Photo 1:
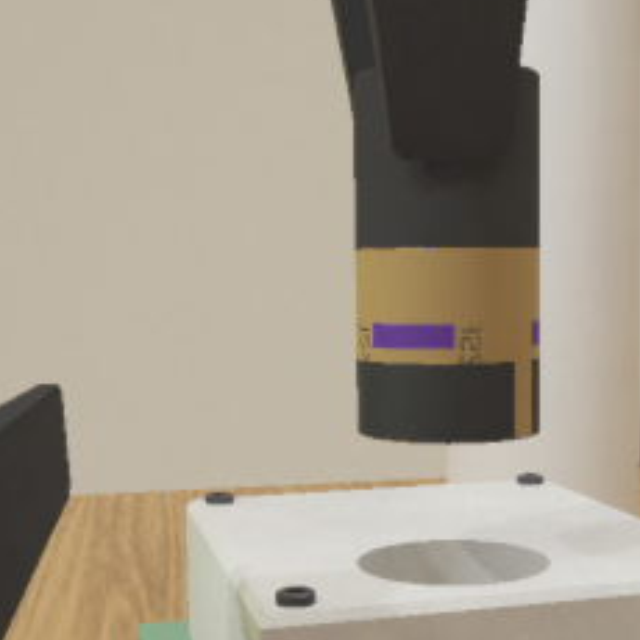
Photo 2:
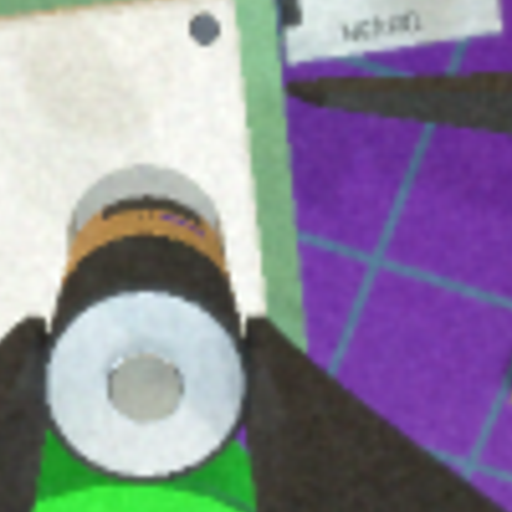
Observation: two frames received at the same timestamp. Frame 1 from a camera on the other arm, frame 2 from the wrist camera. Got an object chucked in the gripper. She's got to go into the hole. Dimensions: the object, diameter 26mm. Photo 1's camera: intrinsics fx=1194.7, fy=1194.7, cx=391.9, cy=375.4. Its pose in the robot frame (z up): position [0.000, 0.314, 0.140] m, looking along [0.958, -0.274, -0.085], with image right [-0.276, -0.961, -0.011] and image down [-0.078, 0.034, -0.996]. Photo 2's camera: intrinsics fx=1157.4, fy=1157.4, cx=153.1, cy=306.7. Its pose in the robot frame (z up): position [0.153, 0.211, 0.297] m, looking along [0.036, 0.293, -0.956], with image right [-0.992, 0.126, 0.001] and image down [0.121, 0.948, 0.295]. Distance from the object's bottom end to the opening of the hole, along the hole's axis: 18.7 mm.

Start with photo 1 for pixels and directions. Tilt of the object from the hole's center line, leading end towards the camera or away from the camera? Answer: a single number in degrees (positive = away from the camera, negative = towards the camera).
0
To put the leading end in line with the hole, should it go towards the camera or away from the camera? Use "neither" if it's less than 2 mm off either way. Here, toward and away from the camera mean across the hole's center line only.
neither
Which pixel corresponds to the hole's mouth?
(453, 561)
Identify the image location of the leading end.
(448, 432)
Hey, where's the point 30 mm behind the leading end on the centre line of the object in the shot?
(447, 220)
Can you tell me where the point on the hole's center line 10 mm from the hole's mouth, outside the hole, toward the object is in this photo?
(452, 492)
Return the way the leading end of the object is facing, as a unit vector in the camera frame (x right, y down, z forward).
[0.01, 1.00, 0.08]
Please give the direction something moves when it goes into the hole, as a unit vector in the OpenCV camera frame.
[0.01, 1.00, 0.08]
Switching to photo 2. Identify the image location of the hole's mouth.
(145, 242)
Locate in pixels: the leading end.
(147, 274)
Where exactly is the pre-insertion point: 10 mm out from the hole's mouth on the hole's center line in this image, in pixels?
(145, 257)
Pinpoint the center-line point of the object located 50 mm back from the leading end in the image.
(145, 386)
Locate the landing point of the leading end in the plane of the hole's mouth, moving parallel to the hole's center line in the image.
(147, 246)
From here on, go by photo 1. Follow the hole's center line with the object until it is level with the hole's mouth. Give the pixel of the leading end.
(449, 561)
